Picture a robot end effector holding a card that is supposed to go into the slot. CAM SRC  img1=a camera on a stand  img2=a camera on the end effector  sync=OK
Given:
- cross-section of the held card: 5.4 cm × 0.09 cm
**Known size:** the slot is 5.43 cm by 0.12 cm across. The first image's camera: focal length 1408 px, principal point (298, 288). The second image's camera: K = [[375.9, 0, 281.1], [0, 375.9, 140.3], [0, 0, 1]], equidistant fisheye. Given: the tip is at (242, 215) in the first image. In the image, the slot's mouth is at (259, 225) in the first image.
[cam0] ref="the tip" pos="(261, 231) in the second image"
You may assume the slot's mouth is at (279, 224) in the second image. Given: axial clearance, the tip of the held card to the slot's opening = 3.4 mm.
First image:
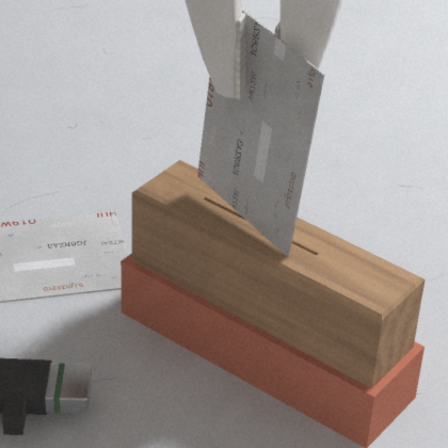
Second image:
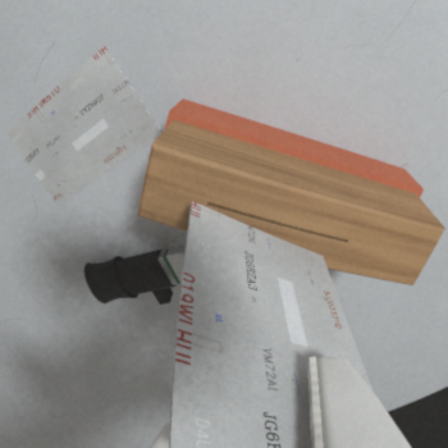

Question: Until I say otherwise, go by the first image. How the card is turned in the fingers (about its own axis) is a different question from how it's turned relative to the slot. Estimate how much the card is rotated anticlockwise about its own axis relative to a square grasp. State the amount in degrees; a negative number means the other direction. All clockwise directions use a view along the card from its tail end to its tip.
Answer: -31

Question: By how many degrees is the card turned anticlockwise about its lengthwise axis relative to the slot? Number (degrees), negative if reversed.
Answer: -12

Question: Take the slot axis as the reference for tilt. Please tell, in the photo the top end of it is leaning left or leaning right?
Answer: right

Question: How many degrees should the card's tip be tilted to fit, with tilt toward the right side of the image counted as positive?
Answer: 4°

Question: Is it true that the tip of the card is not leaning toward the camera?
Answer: Yes

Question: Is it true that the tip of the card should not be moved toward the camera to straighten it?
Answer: No

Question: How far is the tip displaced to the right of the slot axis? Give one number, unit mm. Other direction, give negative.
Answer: -6.9

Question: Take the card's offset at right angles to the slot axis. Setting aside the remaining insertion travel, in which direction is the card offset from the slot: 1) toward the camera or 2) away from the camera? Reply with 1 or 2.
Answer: 2

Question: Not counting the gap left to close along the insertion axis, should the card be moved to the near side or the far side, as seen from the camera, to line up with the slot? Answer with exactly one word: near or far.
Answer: near
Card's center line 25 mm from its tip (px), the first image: (249, 166)
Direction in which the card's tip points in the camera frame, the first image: [-0.14, 0.69, 0.71]
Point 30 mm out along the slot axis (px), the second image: (284, 274)
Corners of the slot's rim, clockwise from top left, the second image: (210, 203), (345, 239), (344, 242), (210, 206)
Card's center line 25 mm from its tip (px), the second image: (268, 278)
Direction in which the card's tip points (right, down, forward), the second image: [-0.14, -0.36, 0.92]
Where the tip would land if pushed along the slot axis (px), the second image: (261, 227)
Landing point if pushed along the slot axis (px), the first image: (241, 222)

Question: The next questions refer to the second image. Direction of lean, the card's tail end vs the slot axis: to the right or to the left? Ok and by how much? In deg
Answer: 5 degrees right

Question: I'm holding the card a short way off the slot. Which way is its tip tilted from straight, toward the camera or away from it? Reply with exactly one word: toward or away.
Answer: toward

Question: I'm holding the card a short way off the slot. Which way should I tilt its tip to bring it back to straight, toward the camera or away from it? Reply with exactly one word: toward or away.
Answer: away
